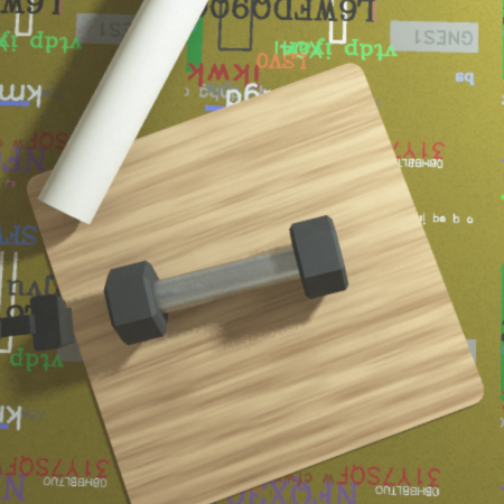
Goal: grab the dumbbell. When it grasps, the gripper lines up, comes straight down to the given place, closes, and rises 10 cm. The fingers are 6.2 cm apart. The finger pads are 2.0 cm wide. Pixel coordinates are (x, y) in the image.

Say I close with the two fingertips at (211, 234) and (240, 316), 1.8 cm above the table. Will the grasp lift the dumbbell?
Yes.
